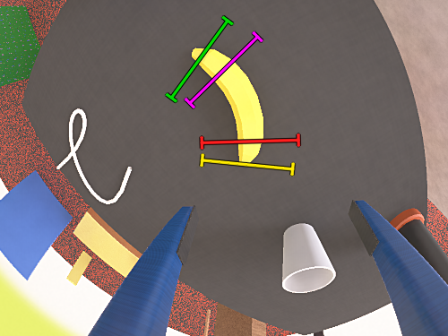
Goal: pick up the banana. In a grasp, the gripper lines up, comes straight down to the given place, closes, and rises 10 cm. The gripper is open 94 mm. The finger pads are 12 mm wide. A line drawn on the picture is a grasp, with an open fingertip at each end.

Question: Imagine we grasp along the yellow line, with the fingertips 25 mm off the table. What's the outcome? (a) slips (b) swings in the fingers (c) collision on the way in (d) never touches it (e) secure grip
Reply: d
